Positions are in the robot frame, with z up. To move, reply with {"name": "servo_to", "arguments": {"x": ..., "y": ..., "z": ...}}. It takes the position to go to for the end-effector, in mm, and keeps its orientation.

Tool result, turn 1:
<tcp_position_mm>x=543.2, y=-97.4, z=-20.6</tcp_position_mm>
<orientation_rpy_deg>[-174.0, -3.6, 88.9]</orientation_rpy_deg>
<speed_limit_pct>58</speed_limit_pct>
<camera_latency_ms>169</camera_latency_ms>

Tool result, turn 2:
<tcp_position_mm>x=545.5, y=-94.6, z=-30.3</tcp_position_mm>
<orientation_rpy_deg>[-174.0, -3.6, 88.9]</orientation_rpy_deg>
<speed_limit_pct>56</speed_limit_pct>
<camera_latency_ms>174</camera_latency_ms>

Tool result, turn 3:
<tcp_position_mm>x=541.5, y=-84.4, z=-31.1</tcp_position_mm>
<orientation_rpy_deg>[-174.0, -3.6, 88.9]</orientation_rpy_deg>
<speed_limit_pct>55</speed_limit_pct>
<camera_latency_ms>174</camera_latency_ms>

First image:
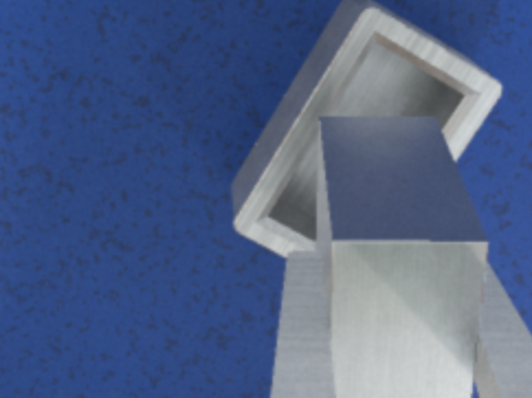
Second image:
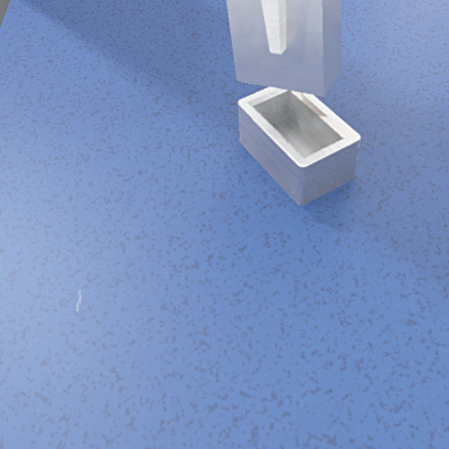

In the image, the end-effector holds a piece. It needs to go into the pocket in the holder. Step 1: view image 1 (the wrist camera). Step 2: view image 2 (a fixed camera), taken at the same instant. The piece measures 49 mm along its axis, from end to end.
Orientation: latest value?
[-174.0, -3.6, 88.9]
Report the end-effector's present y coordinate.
-84.4
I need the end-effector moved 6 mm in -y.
{"name": "servo_to", "arguments": {"x": 541.5, "y": -90.4, "z": -31.1}}
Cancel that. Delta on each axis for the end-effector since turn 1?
x=-1.7, y=13.0, z=-10.5
